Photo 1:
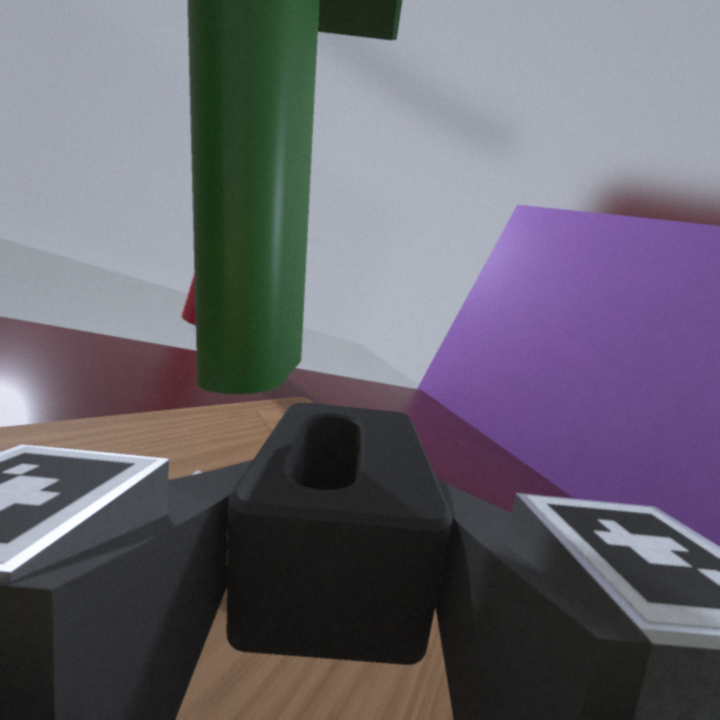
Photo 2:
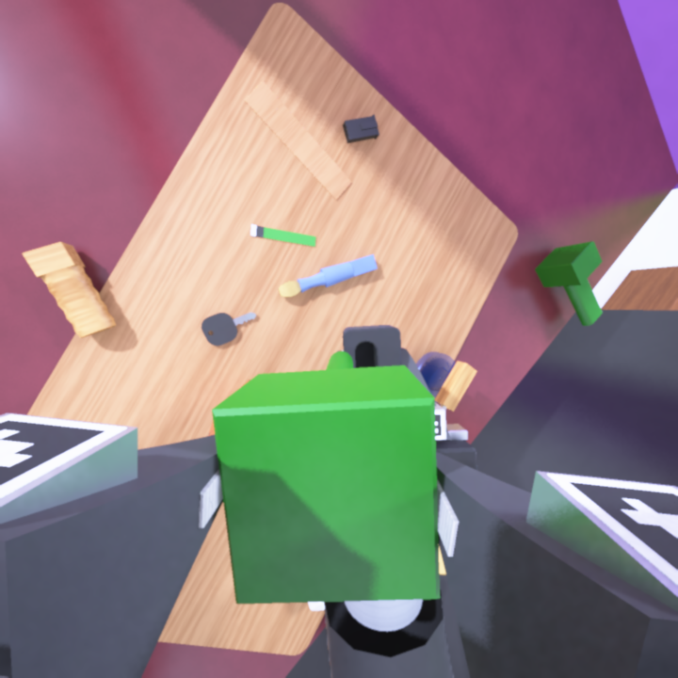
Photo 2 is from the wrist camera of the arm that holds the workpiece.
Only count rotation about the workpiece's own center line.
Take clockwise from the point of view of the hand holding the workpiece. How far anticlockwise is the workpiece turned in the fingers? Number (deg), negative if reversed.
9
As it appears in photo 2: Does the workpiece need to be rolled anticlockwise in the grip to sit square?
No
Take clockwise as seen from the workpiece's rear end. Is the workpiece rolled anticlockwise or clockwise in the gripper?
Anticlockwise
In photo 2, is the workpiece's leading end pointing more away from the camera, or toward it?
Away
